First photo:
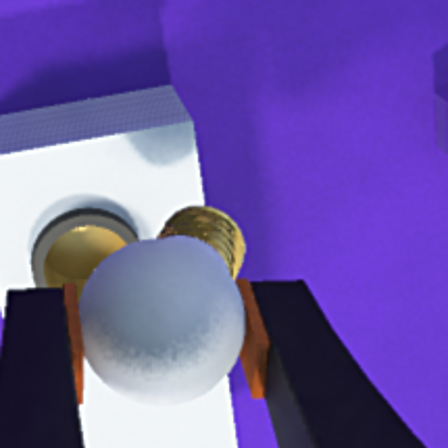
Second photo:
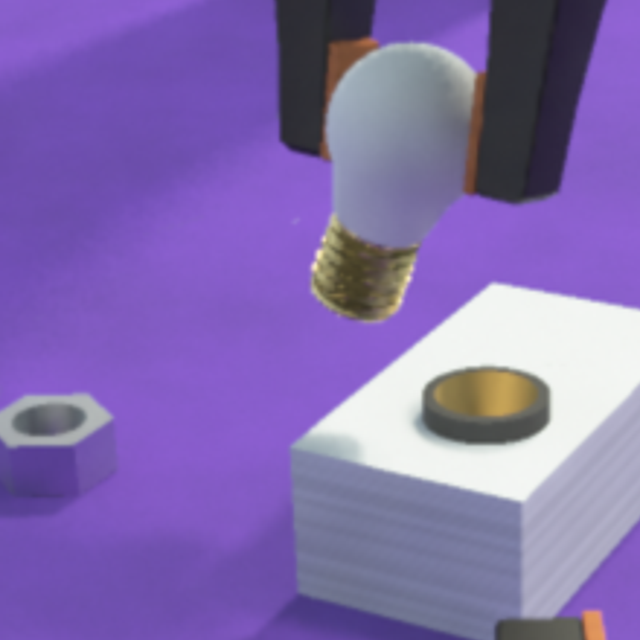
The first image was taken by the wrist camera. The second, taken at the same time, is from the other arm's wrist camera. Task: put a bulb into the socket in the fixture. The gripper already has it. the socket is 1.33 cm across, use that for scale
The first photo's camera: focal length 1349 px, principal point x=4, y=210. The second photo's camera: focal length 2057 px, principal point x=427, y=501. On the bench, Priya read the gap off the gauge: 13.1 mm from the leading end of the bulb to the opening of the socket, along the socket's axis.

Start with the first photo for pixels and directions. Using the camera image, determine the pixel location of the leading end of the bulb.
x=203, y=243
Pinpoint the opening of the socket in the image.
x=88, y=268
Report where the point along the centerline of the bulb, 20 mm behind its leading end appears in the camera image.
x=169, y=304
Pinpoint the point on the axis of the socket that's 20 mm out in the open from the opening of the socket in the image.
x=101, y=324
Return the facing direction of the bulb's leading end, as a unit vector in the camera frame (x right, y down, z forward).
[0.34, -0.35, 0.87]
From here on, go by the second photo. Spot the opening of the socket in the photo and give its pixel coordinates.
x=486, y=393
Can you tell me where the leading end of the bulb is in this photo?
x=353, y=295
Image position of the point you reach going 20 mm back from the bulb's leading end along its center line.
x=399, y=163
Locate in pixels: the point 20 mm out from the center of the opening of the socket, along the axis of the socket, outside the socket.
x=485, y=247
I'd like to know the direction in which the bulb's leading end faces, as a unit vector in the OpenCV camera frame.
[-0.30, 0.73, 0.62]
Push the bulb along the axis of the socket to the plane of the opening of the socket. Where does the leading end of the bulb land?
x=357, y=389
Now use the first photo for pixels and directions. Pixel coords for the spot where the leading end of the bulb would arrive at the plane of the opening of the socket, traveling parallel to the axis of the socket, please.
x=188, y=211
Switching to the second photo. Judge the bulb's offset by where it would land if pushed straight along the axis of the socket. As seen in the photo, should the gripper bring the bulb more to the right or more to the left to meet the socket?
It should bring it more to the right.
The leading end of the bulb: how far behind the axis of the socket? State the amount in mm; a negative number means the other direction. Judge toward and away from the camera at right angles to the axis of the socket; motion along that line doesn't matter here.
2.1
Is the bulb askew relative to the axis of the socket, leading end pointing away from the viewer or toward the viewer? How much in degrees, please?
12 deg away
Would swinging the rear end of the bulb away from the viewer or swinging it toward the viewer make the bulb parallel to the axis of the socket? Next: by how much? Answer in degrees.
12 deg away
